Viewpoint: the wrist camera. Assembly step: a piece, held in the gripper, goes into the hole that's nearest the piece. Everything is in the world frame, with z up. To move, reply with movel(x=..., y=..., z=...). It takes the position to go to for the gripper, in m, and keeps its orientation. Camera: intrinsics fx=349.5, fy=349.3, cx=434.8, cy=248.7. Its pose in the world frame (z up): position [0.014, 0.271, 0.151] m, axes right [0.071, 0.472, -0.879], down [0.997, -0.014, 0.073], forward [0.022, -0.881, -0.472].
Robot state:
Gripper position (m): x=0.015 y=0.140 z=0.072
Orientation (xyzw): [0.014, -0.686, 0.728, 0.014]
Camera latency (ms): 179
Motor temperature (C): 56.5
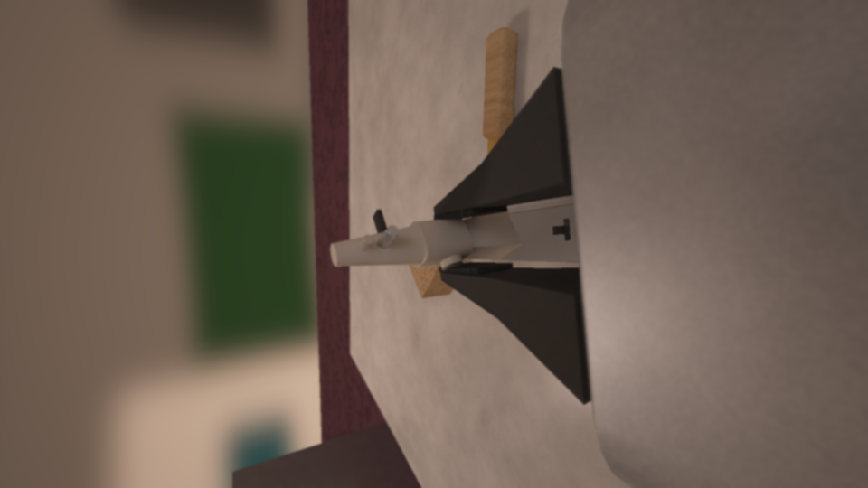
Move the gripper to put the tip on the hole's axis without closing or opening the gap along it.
movel(x=0.015, y=0.143, z=0.072)
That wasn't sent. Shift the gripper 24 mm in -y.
movel(x=0.015, y=0.116, z=0.072)
